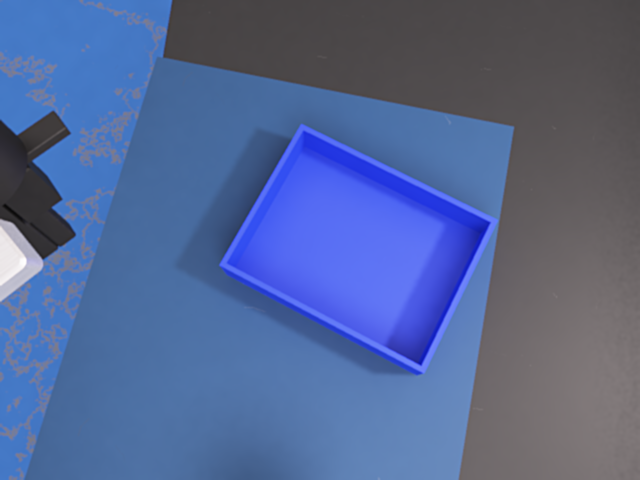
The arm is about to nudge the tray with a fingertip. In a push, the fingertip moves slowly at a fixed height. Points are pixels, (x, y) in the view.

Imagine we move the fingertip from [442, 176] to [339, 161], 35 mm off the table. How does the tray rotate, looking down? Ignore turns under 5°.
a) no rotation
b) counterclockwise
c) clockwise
b
